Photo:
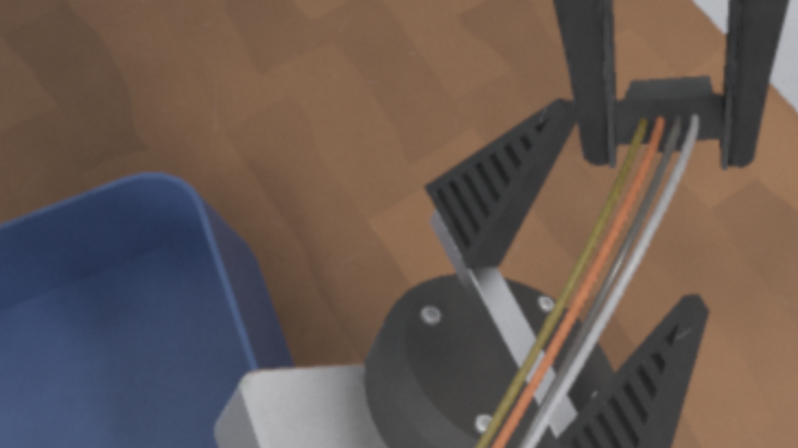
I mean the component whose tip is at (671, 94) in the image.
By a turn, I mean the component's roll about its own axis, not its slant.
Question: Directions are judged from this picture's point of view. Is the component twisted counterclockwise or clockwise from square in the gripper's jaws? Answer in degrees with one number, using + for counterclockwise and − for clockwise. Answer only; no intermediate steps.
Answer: 5
